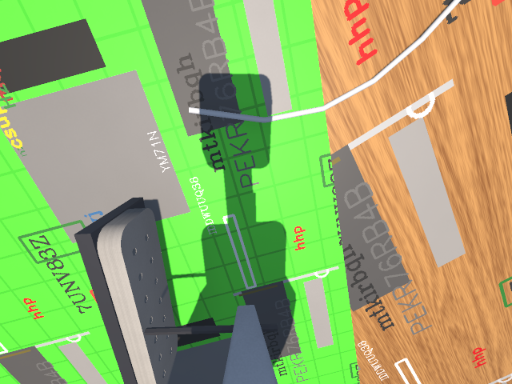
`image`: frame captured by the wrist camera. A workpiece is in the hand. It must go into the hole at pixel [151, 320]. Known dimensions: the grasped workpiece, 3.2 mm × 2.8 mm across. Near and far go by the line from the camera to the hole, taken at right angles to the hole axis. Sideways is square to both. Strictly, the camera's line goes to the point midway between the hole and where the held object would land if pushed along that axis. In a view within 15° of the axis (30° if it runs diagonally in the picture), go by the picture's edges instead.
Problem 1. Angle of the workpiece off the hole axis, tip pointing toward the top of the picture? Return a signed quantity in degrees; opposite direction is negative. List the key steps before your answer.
Tip at (145, 331)
50 mm back along its center line: (250, 328)
If it were straight, that would be at (250, 322)
The difference has a component of 5.7 px toward the bottom of the picture
At about 2.42 px/mm, that's 5.7 / 2.42 = 2.4 mm
Its tail end leans asin(2.4 / 50) = 3° that way, so its tip points toward the top of the picture
Answer: 3
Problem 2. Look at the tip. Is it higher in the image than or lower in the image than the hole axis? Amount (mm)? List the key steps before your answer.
Tip at (145, 331), hole at (151, 320)
Gap along the axis ≈ 1.3 mm
Pushed straight in, it lands at (143, 331)
Its miss has a component of 10.9 px toward the bottom of the picture
Scale that way ≈ 2.38 px/mm
Offset = 10.9 / 2.38 = 4.6 mm
Answer: lower, 4.6 mm
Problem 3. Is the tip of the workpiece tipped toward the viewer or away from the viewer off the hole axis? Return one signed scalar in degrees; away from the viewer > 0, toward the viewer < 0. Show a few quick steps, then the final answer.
If it were straight, the workpiece would be seen about 68° from end-on
It's seen about 65° from end-on
Its tail end leans 68 - 65 = 3° toward the viewer, so its tip points away from the viewer
Answer: 3
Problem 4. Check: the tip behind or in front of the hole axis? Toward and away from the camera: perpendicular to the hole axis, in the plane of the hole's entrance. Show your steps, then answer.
Tip at (145, 331), hole at (151, 320)
Gap along the axis ≈ 1.3 mm
Pushed straight in, it lands at (143, 331)
Its miss has a component of 6.2 px toward the viewer
Scale that way ≈ 0.84 px/mm
Offset = 6.2 / 0.84 = 7.4 mm
Answer: in front
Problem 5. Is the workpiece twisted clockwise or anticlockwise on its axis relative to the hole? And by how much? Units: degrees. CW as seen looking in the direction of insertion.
Unclear from this view: somewhere between 11 degrees clockwise and 47 degrees anticlockwise. I'd look again from closer, or from another side.
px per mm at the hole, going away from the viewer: 0.8
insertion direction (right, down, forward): [-1.00, 0.05, -0.06]
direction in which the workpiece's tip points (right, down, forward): [-1.00, 0.03, 0.00]
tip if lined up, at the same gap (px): (153, 320)
